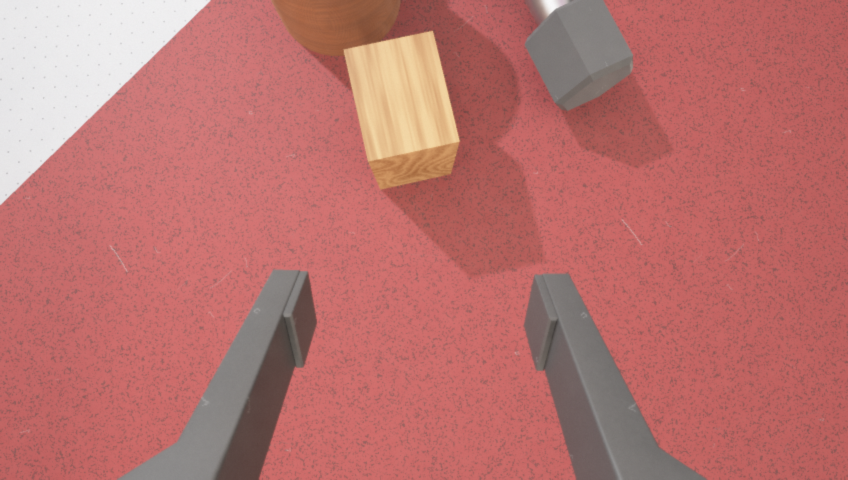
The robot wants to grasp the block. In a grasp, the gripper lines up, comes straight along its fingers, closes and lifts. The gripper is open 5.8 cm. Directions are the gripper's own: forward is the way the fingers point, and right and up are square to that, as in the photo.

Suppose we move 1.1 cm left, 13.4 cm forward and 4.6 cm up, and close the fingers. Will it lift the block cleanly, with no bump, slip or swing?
No
